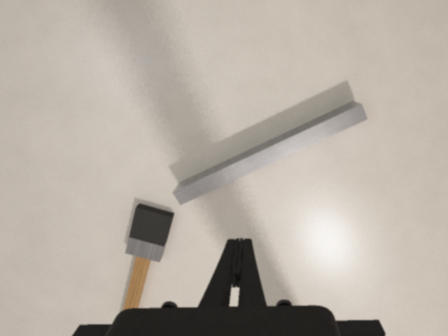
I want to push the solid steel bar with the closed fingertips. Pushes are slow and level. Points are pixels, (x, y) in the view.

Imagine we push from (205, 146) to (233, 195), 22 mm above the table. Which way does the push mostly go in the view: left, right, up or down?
down

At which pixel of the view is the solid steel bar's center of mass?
(266, 153)

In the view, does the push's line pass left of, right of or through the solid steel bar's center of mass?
Left of it

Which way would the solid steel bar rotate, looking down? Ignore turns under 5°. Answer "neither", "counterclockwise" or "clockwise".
counterclockwise
